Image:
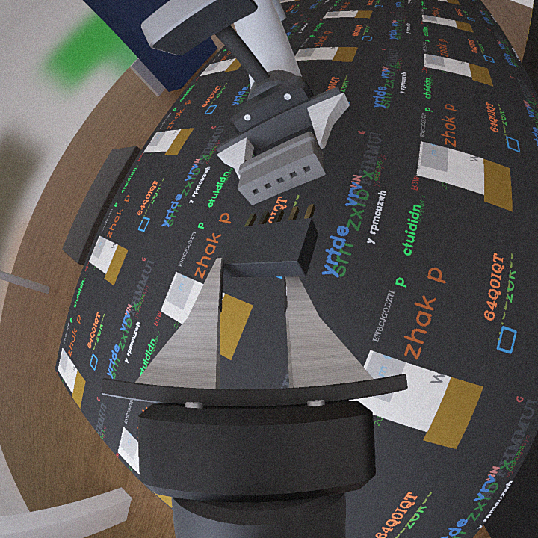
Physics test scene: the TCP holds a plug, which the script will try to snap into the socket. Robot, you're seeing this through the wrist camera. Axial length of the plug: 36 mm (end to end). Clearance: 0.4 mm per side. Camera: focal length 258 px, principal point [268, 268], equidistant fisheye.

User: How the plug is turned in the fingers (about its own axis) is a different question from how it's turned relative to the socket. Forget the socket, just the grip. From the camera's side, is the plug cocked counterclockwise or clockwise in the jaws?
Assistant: counterclockwise

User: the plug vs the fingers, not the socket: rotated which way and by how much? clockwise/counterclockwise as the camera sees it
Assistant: counterclockwise, 30°

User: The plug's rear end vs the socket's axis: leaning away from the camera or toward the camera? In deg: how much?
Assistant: 2° toward

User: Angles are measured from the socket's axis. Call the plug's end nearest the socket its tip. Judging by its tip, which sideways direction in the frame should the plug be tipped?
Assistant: Left
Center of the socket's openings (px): [280, 180]
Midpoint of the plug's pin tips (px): [281, 210]
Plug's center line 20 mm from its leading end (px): [267, 240]
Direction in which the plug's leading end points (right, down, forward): [0.32, -0.78, 0.54]
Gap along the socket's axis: 24.0 mm
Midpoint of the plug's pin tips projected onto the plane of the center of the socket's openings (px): [280, 181]
